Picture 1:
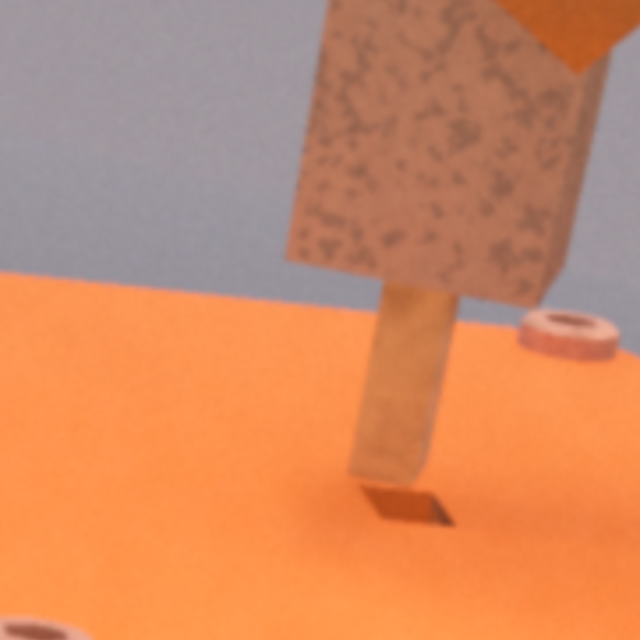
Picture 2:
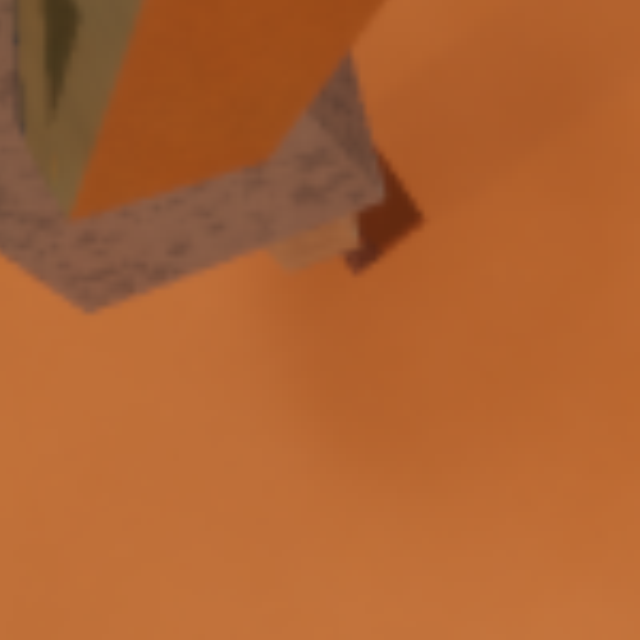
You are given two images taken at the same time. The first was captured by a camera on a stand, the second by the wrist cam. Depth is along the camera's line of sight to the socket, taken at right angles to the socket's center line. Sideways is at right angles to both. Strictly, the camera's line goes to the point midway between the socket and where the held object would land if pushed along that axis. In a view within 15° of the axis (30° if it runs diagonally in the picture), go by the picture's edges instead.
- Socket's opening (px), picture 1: (407, 506)
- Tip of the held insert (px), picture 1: (386, 471)
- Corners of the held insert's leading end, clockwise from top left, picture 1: (361, 454), (426, 467), (412, 489), (345, 475)
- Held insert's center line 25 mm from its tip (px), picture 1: (466, 64)
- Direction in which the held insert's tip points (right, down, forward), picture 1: [-0.16, 0.96, 0.24]
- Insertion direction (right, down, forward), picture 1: [-0.12, 0.95, 0.27]
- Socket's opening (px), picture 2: (353, 192)
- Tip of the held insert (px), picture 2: (313, 199)
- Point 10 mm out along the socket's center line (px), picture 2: (269, 116)
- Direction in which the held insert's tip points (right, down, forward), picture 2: [0.47, 0.56, 0.68]
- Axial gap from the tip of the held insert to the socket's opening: 2.0 mm
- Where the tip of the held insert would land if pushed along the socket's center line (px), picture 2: (330, 213)
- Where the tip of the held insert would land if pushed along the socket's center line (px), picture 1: (381, 503)
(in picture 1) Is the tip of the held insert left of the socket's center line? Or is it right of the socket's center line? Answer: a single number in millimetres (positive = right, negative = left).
-1.6
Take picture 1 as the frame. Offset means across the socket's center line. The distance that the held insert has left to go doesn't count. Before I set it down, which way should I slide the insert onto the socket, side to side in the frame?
Right
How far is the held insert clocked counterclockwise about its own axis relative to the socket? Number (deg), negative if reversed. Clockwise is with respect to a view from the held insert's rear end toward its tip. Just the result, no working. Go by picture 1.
-17
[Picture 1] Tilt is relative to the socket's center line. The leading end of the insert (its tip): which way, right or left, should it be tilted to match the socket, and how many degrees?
Right, 2°
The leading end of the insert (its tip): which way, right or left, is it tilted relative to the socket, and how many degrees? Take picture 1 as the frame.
Left, 2°
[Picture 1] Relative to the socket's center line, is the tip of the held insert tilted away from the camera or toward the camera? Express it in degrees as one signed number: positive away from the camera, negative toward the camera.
-2
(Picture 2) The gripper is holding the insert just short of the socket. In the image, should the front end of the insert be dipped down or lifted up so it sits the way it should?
up
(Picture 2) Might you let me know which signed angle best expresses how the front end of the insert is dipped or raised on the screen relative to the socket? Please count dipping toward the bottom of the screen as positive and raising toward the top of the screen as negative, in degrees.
+3°
